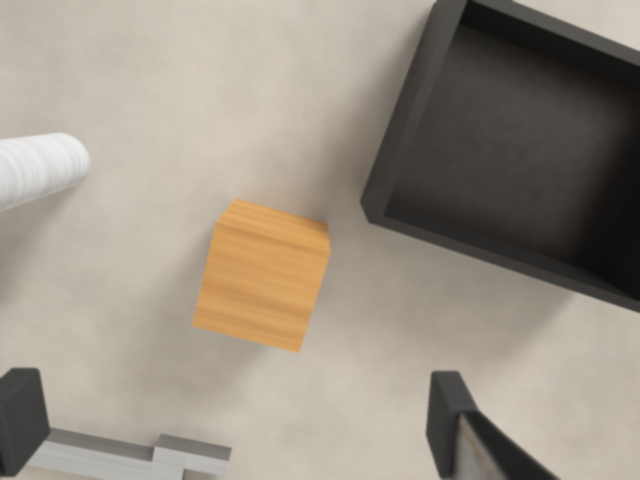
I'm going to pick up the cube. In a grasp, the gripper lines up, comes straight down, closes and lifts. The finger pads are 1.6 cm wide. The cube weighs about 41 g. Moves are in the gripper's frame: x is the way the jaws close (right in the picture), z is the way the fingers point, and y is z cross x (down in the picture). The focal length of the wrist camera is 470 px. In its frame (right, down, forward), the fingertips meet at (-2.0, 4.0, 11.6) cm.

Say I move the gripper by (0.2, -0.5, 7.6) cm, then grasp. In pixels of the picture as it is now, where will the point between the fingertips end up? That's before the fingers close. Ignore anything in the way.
(273, 275)

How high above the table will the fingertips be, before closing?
2.1 cm

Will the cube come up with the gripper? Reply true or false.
true
